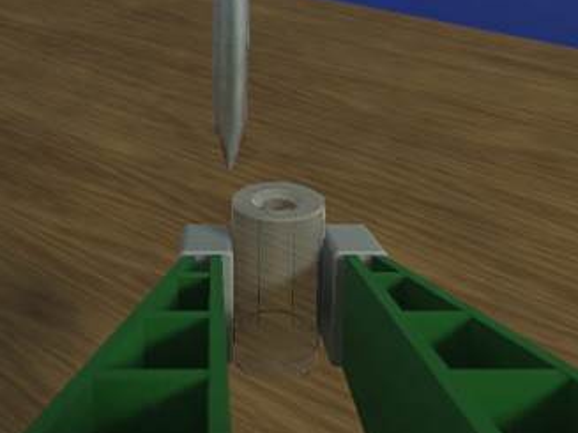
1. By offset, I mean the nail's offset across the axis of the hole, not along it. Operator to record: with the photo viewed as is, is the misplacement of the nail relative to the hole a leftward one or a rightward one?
Leftward
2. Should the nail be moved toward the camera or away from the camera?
toward the camera
